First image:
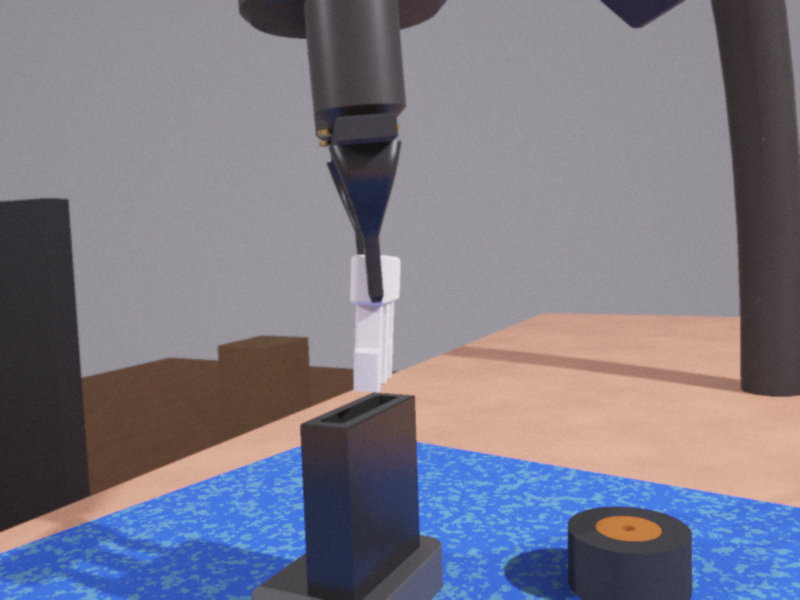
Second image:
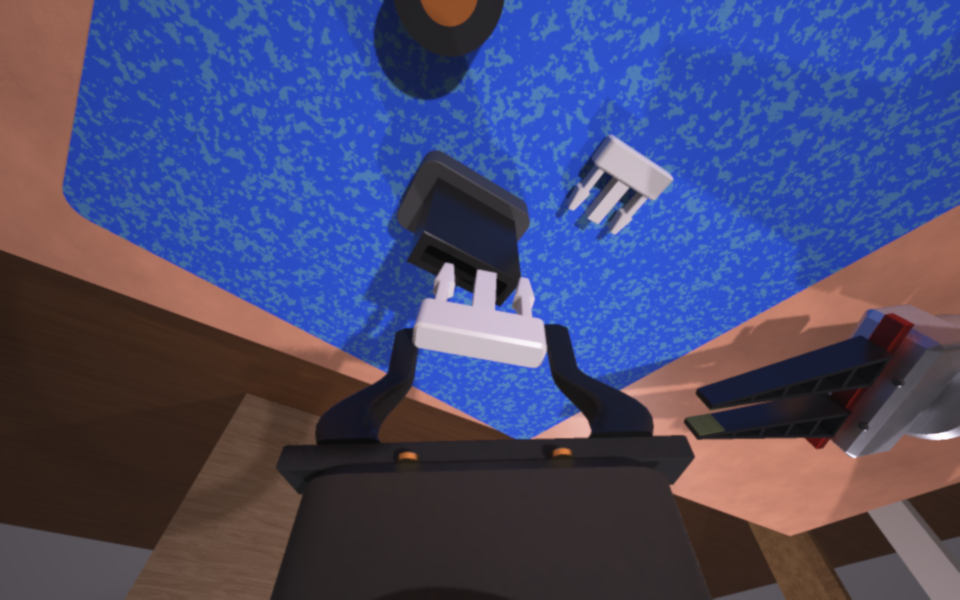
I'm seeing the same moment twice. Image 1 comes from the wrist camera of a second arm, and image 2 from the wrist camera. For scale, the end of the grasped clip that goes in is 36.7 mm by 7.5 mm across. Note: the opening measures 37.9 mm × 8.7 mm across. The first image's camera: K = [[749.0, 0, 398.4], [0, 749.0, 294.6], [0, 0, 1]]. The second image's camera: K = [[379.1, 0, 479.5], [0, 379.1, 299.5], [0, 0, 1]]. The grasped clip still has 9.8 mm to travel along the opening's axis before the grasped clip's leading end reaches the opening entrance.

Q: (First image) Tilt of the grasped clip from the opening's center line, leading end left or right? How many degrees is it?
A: Left, 4 degrees
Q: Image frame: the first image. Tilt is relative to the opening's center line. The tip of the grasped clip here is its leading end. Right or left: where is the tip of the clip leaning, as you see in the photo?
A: left
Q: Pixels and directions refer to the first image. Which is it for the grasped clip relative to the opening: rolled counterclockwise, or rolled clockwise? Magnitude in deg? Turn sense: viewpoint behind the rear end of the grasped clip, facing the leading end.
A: Counterclockwise, 21 degrees
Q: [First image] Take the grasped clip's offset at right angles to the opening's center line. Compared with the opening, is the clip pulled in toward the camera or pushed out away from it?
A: Pulled in
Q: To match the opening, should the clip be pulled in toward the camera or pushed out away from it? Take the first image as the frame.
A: Pushed out
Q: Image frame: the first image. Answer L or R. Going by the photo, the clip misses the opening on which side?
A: R
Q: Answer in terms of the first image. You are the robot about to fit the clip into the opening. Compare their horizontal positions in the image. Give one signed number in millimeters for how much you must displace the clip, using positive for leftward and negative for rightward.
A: +4 mm
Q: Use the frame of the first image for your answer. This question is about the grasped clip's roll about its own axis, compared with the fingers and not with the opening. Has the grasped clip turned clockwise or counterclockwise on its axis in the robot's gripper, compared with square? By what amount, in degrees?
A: Clockwise, 12 degrees
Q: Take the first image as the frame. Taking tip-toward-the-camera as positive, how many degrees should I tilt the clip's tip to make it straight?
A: -3 degrees
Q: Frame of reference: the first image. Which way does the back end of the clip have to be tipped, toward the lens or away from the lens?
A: Toward the lens
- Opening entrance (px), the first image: [361, 408]
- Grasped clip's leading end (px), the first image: [373, 382]
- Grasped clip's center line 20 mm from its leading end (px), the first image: [375, 318]
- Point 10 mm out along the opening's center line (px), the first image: [360, 377]
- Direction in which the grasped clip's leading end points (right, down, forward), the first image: [-0.03, 1.00, 0.04]
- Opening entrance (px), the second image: [465, 272]
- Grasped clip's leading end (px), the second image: [485, 278]
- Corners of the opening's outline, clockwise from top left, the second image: [428, 243], [508, 284], [497, 298], [419, 259]
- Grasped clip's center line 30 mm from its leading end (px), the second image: [480, 328]
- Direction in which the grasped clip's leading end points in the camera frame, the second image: [0.06, -0.58, 0.81]
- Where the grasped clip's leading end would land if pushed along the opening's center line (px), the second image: [485, 264]
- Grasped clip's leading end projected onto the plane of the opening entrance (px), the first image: [374, 413]
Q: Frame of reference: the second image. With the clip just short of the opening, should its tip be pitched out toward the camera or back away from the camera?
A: Out toward the camera
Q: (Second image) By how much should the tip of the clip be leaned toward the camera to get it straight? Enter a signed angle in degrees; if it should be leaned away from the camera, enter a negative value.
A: 4°
